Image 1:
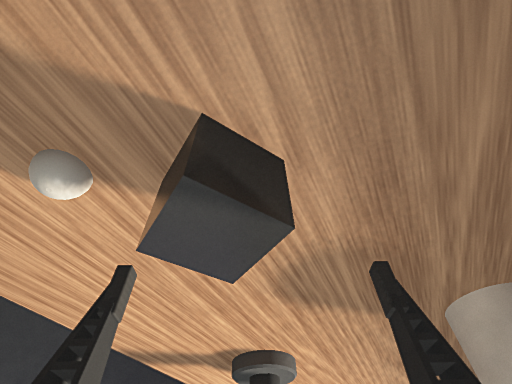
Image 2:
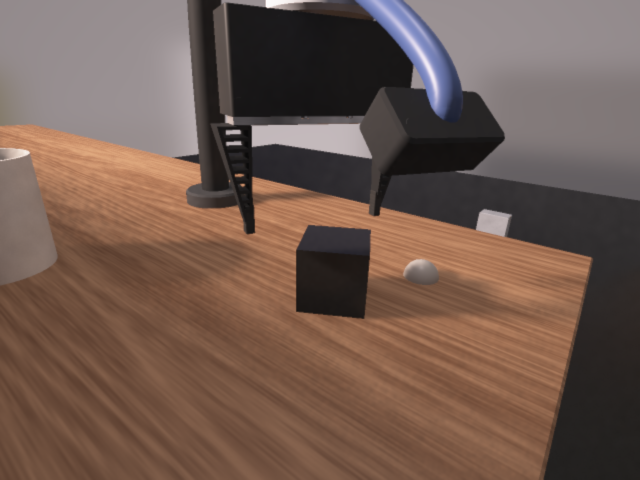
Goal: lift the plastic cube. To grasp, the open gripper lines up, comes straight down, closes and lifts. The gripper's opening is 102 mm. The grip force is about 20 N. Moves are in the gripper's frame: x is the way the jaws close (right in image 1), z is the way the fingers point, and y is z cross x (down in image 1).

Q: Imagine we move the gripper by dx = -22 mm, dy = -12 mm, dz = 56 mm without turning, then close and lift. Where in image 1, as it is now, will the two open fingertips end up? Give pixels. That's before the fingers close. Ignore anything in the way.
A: (121, 171) and (304, 169)

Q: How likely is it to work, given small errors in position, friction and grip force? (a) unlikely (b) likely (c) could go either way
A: c
